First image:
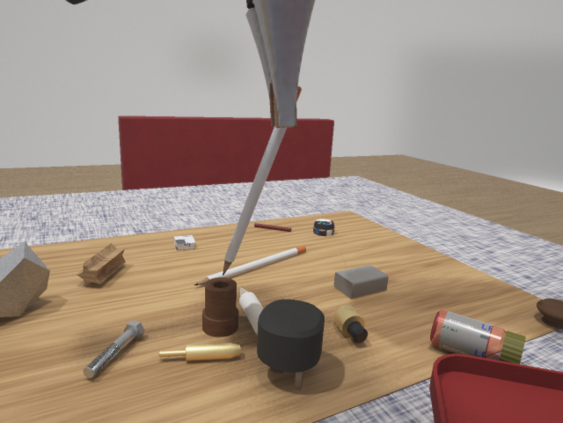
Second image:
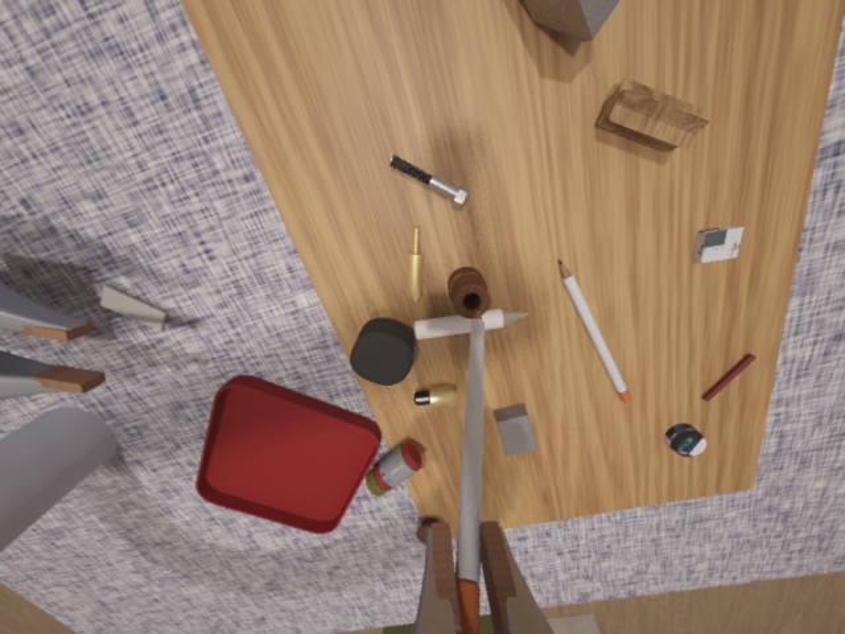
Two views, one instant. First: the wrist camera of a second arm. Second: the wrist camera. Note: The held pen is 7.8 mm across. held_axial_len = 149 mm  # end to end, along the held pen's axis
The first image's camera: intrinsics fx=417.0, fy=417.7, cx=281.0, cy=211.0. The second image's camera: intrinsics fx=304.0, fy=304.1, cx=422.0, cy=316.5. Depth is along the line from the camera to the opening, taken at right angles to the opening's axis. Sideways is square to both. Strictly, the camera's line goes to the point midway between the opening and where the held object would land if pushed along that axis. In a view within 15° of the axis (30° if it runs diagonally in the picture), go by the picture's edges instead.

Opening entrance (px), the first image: [220, 283]
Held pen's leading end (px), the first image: [223, 275]
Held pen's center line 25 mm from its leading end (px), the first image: [233, 247]
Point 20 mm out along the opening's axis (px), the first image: [221, 259]
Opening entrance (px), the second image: [472, 302]
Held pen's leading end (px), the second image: [478, 307]
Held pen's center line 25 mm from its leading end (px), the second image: [477, 335]
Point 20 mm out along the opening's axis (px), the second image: [476, 314]
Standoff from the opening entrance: 5.4 mm
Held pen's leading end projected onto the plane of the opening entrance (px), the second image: [477, 304]
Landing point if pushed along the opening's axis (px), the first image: [222, 281]

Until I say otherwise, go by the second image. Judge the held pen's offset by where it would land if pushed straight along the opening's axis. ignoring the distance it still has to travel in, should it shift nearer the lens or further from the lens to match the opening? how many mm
nearer the lens, 2.9 mm

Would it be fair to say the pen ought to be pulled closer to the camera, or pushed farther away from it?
pulled

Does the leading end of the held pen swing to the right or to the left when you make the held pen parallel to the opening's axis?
Left

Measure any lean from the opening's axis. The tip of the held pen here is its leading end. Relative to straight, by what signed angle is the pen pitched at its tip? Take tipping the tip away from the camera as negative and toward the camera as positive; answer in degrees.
+12.9°

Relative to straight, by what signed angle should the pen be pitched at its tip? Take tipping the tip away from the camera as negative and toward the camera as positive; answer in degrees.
-12.9°
